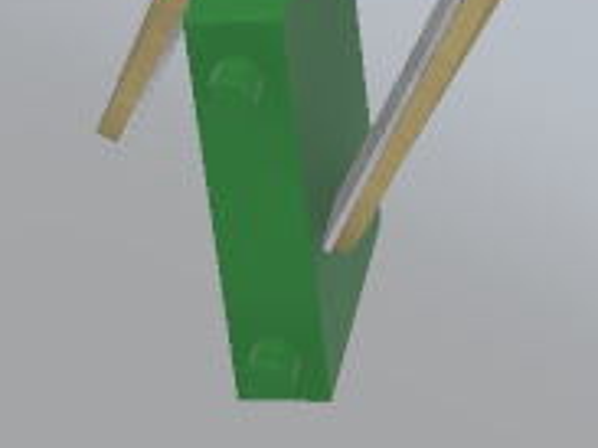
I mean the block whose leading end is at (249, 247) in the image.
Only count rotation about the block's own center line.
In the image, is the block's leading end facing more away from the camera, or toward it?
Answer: Toward
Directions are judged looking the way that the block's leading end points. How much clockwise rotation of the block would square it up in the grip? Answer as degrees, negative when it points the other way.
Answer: -32
